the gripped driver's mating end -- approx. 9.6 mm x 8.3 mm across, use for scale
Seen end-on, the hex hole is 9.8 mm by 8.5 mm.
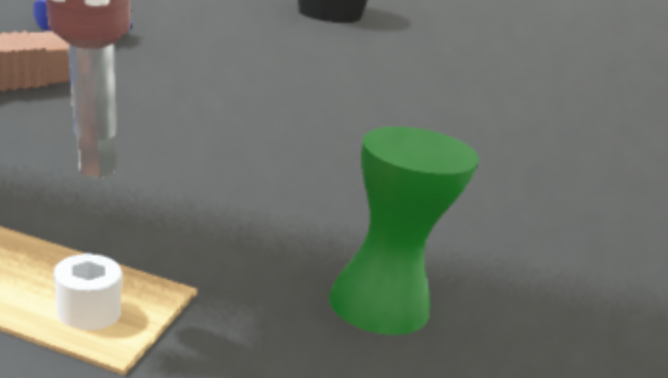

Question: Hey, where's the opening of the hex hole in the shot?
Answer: x=88, y=270

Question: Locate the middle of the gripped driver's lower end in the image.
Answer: x=97, y=169

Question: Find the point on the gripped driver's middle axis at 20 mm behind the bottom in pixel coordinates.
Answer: x=93, y=88

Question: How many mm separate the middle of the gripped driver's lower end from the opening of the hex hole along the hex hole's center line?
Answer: 25.3 mm

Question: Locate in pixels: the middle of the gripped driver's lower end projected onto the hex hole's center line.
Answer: x=87, y=177

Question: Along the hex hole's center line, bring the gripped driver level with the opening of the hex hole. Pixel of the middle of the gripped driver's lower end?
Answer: x=97, y=261

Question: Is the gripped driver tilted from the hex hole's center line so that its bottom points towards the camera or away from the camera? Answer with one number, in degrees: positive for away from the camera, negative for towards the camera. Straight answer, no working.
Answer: 6.5

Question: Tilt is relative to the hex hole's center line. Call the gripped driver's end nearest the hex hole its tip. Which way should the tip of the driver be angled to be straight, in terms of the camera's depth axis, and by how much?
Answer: Toward the camera, 6.5°

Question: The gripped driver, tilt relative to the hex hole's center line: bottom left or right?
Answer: Right

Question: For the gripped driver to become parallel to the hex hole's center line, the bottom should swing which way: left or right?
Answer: Left

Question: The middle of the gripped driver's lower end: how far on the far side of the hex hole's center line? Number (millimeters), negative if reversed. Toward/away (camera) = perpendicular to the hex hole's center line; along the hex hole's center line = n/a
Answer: 4.7

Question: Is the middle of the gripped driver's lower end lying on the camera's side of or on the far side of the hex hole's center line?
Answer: Far side

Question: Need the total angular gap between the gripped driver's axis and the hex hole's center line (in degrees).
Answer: 7.0
